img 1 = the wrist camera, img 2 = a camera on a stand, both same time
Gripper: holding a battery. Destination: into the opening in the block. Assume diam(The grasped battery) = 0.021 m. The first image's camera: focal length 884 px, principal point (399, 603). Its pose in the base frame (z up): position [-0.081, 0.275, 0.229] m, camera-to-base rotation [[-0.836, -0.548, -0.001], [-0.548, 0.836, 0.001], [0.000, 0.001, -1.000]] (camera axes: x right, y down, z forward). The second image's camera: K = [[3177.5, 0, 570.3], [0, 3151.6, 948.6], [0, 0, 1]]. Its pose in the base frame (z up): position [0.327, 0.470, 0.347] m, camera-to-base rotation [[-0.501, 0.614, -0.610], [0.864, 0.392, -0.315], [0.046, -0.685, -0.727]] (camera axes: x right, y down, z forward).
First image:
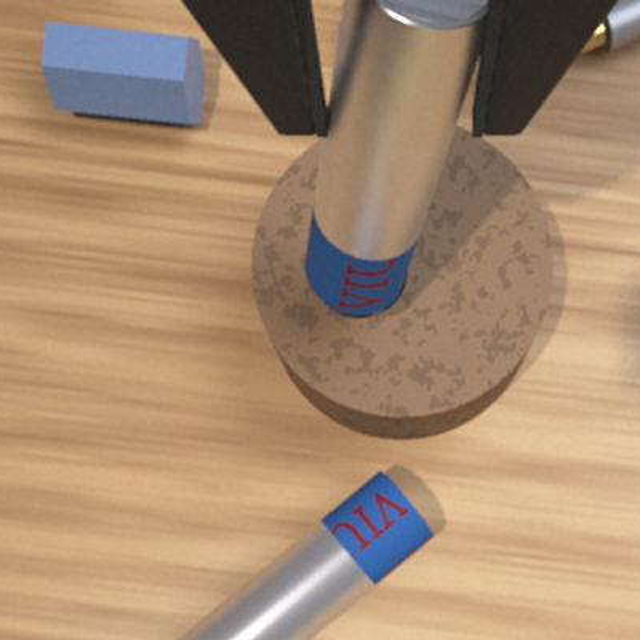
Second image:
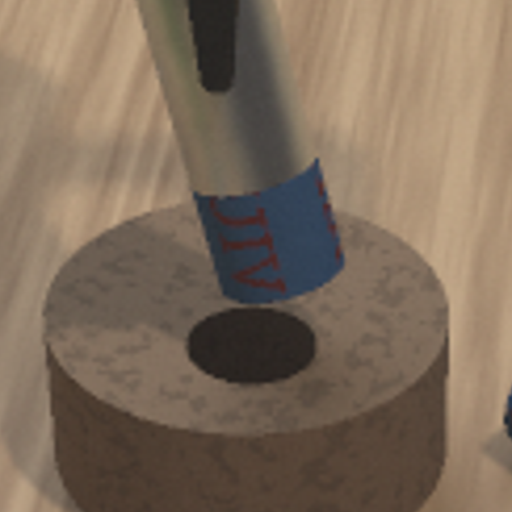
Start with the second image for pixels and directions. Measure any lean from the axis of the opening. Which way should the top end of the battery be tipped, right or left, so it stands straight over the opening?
It should be tipped right.

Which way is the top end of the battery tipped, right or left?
It's tipped left.

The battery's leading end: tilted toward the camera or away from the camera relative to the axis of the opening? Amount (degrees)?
toward, 12 degrees

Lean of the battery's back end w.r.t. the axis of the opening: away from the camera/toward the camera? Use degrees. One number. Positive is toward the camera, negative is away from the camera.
-12
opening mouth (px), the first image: (359, 270)
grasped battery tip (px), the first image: (354, 271)
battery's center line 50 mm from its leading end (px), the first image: (399, 81)
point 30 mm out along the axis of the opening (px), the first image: (352, 211)
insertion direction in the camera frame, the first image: [0.00, 0.00, 1.00]
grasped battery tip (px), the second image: (283, 276)
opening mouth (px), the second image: (251, 345)
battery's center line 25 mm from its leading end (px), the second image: (243, 134)
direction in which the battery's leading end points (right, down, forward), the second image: [0.20, 0.79, 0.58]
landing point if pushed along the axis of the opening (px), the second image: (285, 346)
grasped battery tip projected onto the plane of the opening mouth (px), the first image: (357, 294)
